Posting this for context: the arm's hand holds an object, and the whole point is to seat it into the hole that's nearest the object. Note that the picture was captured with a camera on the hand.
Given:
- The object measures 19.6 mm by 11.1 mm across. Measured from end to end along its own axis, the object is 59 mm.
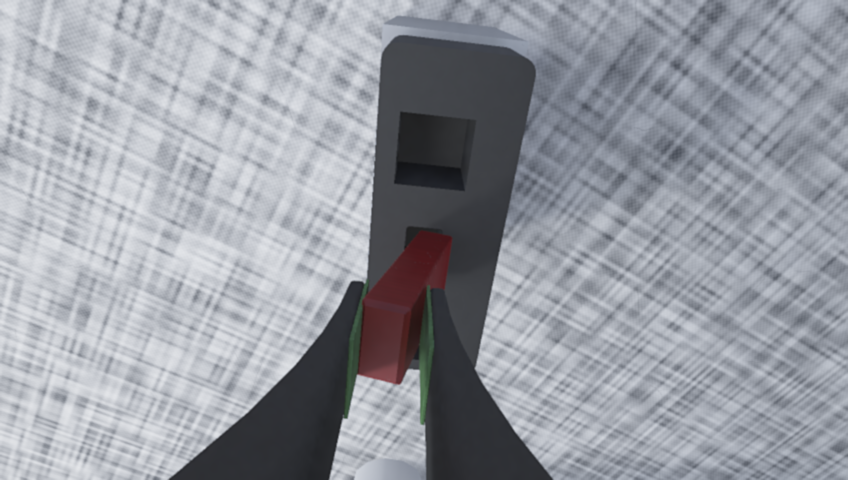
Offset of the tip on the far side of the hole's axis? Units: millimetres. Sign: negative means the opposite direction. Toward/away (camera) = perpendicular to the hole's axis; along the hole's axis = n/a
0.6
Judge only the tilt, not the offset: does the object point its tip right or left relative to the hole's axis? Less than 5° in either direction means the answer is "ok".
Right
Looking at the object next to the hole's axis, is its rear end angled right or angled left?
Left
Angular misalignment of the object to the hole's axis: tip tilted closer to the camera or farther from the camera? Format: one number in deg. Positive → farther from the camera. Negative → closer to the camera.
11
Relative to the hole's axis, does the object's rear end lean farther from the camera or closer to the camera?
Closer
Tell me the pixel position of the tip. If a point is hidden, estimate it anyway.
(432, 259)
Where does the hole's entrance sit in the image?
(421, 254)
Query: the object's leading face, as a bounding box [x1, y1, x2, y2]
[416, 232, 449, 286]
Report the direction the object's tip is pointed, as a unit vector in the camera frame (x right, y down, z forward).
[0.21, -0.27, 0.94]
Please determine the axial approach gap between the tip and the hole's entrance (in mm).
2.5
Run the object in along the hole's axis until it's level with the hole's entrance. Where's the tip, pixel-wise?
(432, 256)
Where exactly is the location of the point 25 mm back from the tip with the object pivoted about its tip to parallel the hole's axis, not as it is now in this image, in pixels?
(434, 302)
